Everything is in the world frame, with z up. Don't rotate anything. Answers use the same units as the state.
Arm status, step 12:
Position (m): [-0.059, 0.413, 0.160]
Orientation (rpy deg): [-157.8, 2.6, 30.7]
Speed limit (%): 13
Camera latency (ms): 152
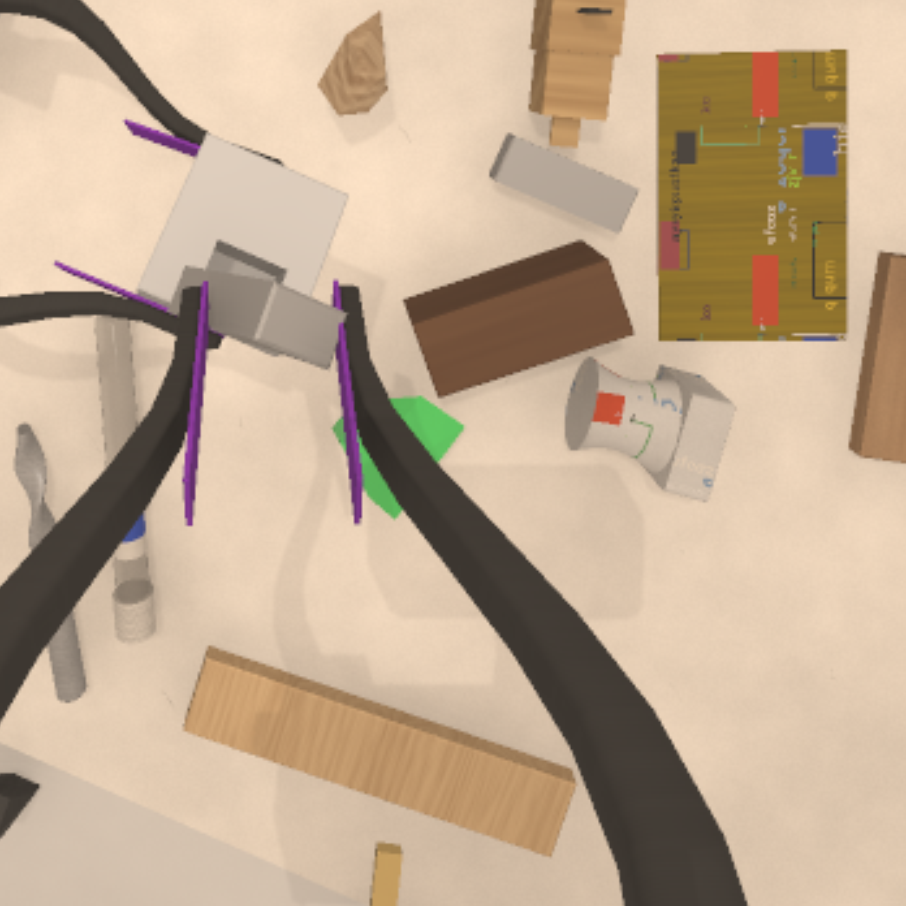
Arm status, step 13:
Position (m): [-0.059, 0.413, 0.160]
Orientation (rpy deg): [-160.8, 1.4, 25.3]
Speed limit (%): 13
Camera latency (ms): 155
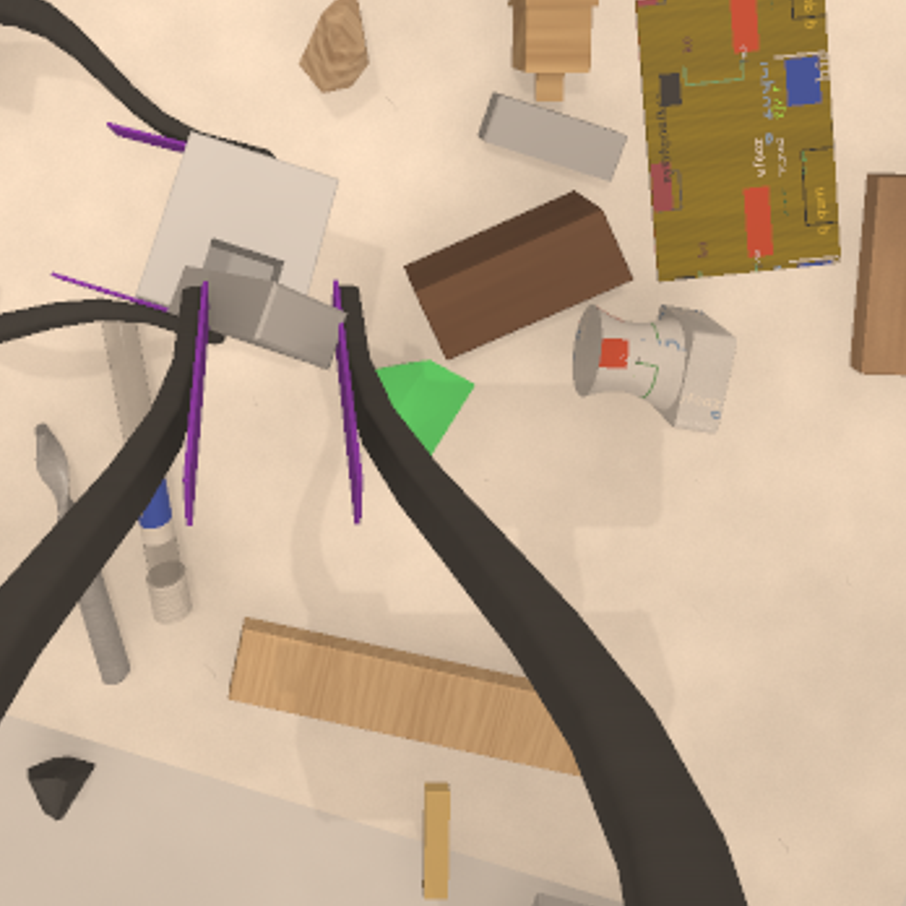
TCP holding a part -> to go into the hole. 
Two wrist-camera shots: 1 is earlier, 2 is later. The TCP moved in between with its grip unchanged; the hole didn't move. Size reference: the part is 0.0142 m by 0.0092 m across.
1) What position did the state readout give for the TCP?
[-0.059, 0.413, 0.160]
